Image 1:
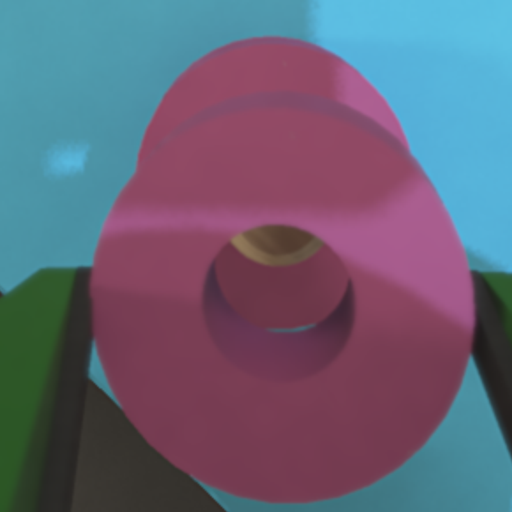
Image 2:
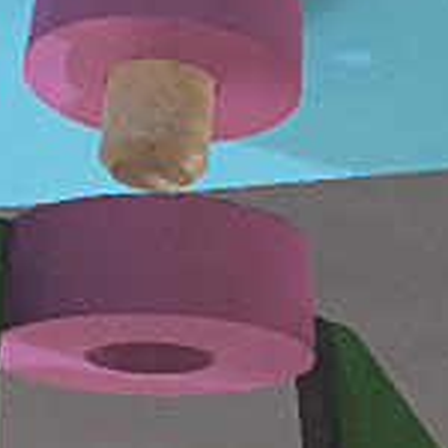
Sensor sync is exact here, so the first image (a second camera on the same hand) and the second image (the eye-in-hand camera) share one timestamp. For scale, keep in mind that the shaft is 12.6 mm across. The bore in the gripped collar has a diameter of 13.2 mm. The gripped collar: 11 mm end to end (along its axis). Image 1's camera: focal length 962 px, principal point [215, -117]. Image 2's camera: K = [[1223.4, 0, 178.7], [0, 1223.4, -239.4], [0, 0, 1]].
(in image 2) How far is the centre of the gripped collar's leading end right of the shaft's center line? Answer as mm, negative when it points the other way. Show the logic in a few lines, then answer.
Leading end at [153, 246], shaft at [151, 176]
Gap along the axis ≈ 8.5 mm
Pushed straight on, it lands at [161, 168]
Its miss has a component of 8.9 px right
Scale that way ≈ 9.0 px/mm
Offset = 8.9 / 9.0 = 1.0 mm
Final answer: +1.0
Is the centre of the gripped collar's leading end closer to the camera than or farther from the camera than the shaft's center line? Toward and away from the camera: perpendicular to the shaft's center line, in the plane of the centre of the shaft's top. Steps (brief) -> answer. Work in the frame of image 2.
Image 2: leading end at [153, 246], shaft at [151, 176]
Image 1: leading end at [282, 262], shaft at [278, 210]
Let g be the gap along the axis, d the offset away from image 2's camera, and s the offset to the right in image 2
s ≈ 1.0 mm
In image 2 it looks 6.9 mm out along the axis: 0.93 g + 0.37 d = 6.9
In image 1 it looks 4.8 mm out along the axis: 0.25 g - 0.95 d + 0.19 s = 4.8
Solving: g = 8.5 mm, d = -2.6 mm
Final answer: closer
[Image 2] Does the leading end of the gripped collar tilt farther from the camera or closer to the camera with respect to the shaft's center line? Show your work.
If it were straight, the gripped collar would be seen about 71° from end-on
It's seen about 73° from end-on
Its tail end leans 73 - 71 = 2° farther from the camera, so its leading end points closer to the camera
Final answer: closer
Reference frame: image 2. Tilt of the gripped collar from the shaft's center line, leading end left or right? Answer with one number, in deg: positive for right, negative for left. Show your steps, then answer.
Leading end at [153, 246]
10 mm back along its center line: [150, 348]
If it were straight, that would be at [143, 346]
The difference has a component of 6.8 px right
At about 9.94 px/mm, that's 6.8 / 9.94 = 0.7 mm
Its tail end leans asin(0.7 / 10) = 4° that way, so its leading end points left
Final answer: -4
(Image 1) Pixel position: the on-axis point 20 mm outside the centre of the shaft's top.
[288, 272]
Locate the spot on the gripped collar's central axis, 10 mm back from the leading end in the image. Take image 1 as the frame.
[278, 298]
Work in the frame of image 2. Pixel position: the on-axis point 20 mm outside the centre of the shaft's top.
[131, 369]
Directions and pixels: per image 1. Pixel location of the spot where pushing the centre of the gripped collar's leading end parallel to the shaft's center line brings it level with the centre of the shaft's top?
[278, 236]
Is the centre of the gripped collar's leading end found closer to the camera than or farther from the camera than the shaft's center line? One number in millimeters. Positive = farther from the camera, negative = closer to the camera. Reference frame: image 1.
+2.7
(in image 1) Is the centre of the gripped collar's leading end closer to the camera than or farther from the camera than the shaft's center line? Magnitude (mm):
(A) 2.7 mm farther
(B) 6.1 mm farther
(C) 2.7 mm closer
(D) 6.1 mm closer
A
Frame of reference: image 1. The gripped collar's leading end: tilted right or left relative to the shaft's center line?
right
